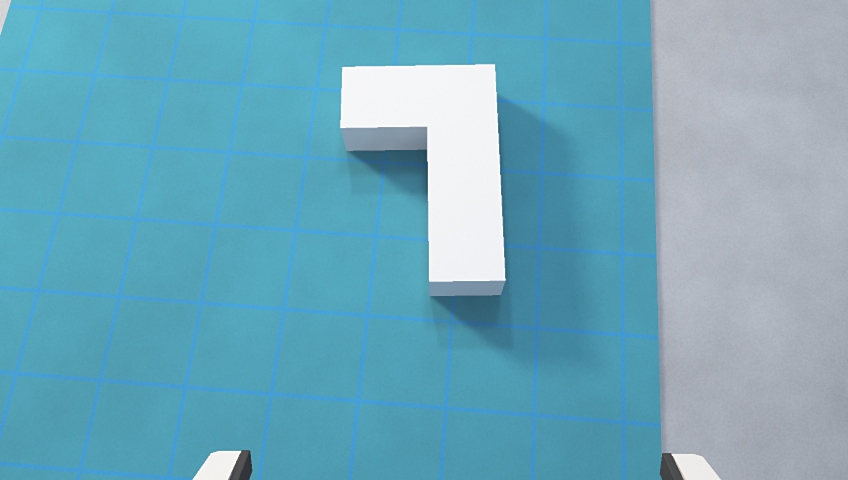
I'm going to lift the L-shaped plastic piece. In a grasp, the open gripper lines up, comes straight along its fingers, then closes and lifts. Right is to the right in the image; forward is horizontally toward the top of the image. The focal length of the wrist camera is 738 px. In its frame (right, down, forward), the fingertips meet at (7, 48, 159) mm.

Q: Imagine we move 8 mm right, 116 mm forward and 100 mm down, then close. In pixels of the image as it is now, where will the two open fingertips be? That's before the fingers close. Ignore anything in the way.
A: (352, 168) and (575, 168)

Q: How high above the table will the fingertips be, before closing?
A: 24 mm

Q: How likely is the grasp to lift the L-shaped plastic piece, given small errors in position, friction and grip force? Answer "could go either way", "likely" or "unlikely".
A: could go either way

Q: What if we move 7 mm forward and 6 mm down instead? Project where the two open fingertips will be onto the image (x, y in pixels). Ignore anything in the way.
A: (260, 427) and (648, 429)

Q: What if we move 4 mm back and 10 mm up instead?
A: (239, 476) and (675, 479)

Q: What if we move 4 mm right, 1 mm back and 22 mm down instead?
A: (289, 468) and (651, 470)

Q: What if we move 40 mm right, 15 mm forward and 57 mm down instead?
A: (435, 415) and (735, 417)

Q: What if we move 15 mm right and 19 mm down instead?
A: (332, 463) and (701, 466)

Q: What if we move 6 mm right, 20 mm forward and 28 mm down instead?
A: (305, 384) and (644, 386)

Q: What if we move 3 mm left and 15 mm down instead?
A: (254, 463) and (629, 465)
